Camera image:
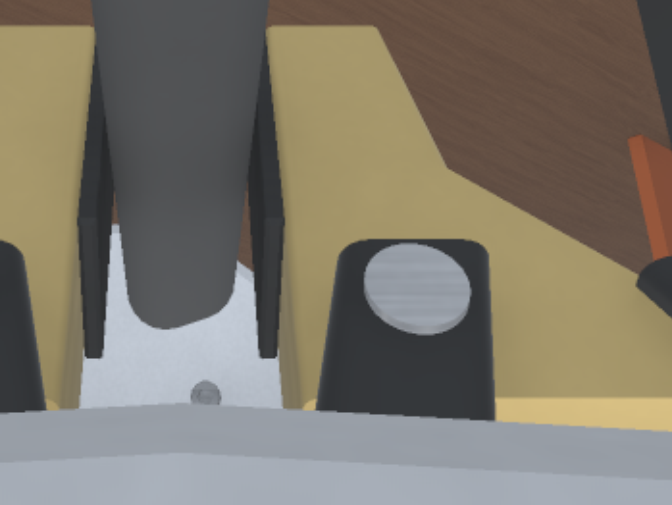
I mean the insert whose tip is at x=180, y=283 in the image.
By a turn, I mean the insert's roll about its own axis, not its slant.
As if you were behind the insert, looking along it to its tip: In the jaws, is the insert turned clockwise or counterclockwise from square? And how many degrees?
18 degrees counterclockwise
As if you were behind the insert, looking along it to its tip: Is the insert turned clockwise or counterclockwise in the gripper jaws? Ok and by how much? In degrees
18 degrees counterclockwise
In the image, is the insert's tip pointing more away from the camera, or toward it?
Away
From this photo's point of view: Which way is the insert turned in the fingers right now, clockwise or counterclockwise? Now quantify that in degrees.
18 degrees counterclockwise
